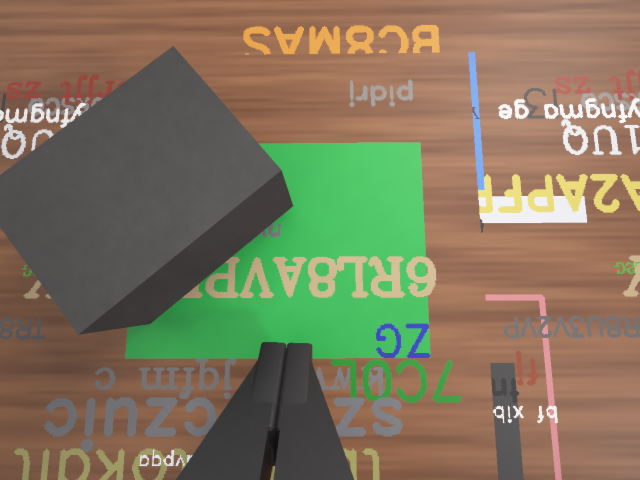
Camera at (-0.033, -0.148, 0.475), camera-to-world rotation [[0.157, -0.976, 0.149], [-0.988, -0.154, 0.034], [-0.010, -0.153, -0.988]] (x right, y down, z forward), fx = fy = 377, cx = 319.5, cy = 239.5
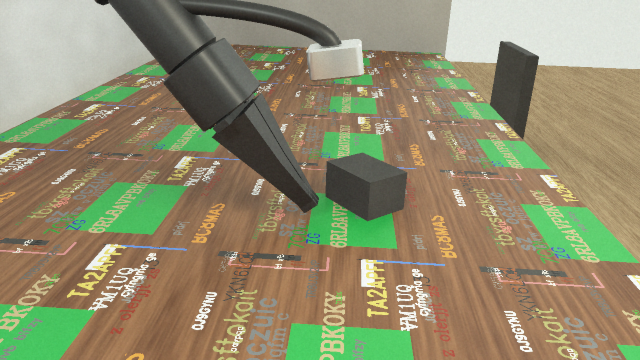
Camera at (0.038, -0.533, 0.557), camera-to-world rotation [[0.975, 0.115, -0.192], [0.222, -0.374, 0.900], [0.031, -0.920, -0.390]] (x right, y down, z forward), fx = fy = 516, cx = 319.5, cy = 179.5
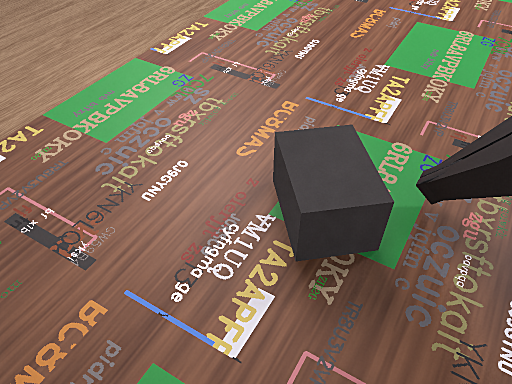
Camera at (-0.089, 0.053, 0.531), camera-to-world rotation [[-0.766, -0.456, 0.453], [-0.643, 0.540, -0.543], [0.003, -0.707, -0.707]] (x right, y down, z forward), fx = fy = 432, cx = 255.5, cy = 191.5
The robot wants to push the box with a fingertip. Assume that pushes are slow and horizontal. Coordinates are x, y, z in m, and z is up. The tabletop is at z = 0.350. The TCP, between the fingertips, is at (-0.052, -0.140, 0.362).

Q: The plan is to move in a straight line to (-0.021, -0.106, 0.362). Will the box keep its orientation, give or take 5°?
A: Yes.
